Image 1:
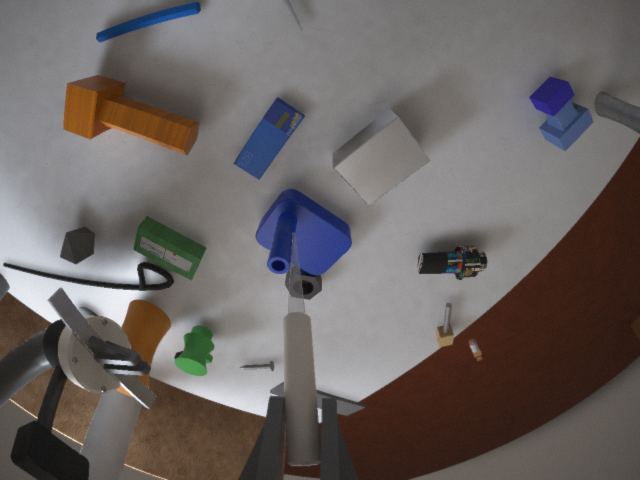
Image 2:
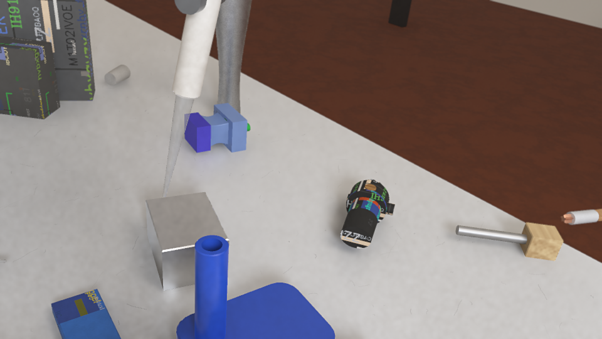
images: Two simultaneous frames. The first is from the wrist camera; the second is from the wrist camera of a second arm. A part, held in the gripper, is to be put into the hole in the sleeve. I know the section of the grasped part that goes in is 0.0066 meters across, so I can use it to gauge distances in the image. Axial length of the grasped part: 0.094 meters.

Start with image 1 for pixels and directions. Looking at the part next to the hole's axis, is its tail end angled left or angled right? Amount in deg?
right, 7.6°

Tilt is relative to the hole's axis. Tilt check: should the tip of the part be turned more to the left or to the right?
right

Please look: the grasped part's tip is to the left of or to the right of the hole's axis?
right

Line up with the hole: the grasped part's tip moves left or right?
left

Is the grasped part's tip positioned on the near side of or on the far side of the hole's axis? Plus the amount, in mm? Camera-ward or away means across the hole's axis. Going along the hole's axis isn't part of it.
near side, 27.5 mm

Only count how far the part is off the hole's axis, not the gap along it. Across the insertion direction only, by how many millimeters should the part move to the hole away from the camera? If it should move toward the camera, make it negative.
+27.5 mm

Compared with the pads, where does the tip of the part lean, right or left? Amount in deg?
left, 5.6°

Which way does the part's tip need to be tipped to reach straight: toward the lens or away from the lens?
Away from the lens, by 8.5°.

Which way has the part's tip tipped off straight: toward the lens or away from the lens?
Toward the lens, by 8.5°.
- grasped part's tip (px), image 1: (294, 233)
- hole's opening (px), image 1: (278, 265)
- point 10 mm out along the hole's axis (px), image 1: (275, 278)
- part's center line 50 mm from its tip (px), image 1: (297, 334)
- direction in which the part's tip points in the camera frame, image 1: [-0.08, -0.71, 0.70]
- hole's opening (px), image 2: (211, 244)
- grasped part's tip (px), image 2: (164, 196)
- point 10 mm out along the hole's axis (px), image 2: (212, 222)
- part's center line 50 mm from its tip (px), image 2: (189, 76)
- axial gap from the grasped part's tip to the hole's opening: 7.6 mm
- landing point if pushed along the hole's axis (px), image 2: (164, 212)
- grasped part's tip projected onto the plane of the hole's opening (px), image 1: (295, 224)

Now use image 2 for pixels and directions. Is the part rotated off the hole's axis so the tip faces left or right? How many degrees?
left, 11.4°
